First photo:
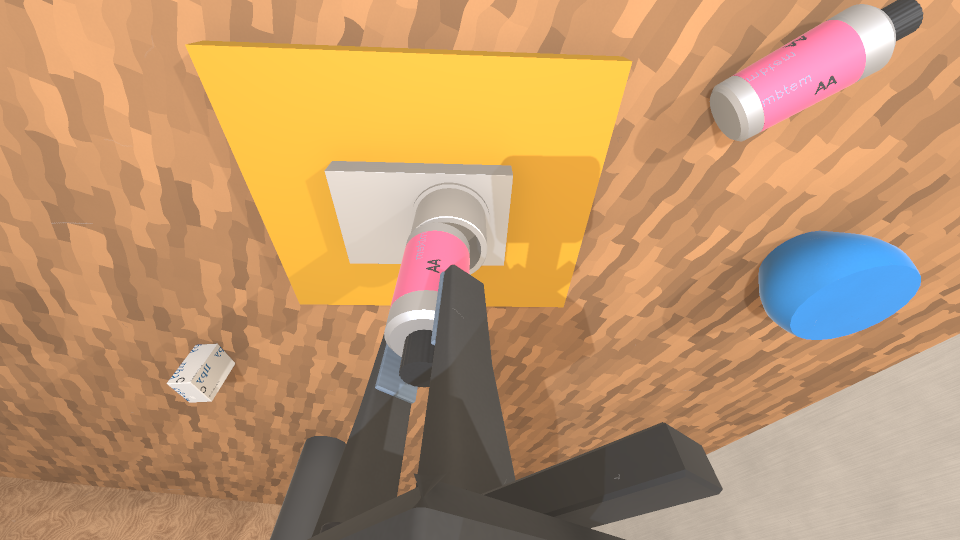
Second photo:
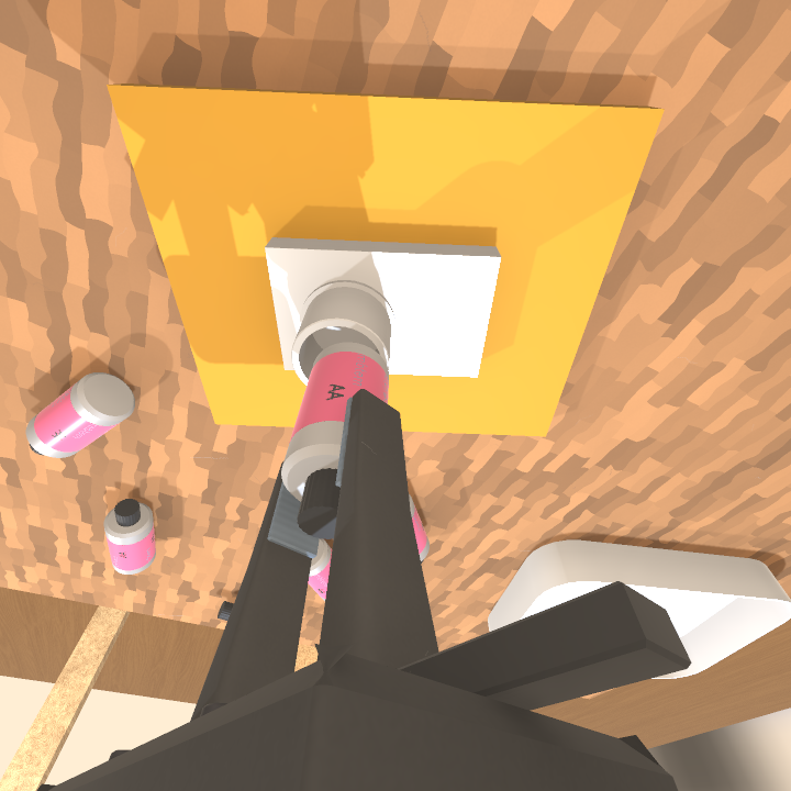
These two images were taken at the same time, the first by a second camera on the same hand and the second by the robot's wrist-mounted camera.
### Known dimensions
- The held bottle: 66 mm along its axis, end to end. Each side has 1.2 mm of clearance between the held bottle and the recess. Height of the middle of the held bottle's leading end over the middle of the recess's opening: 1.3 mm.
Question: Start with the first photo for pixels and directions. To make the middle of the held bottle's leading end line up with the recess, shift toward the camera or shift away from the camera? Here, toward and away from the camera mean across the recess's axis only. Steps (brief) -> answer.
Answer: The first photo: leading end at (438, 246), recess at (448, 250)
The second photo: leading end at (351, 371), recess at (340, 362)
Let g be the gap along the axis, d the offset away from the first photo's camera, and s the offset to the right in the first photo
s ≈ -4.5 mm
In the first photo it looks -1.4 mm out along the axis: 0.61 g + 0.79 d + 0.02 s = -1.4
In the second photo it looks 2.5 mm out along the axis: 0.57 g - 0.81 d + 0.08 s = 2.5
Solving: g = 1.3 mm, d = -2.6 mm
So: Away

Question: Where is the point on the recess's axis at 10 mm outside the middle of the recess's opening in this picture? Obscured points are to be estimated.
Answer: (446, 264)

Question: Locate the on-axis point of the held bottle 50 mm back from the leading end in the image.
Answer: (427, 334)

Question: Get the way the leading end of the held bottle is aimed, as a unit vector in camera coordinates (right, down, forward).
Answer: [-0.02, -0.65, 0.76]

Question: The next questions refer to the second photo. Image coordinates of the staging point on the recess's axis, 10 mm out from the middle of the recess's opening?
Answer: (336, 378)

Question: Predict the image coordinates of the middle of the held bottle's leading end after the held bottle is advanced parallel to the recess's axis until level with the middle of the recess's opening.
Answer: (351, 369)

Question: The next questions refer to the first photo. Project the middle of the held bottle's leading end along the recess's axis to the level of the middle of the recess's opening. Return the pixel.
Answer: (438, 245)

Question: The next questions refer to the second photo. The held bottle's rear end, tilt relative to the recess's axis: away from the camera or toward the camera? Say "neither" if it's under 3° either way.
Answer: neither
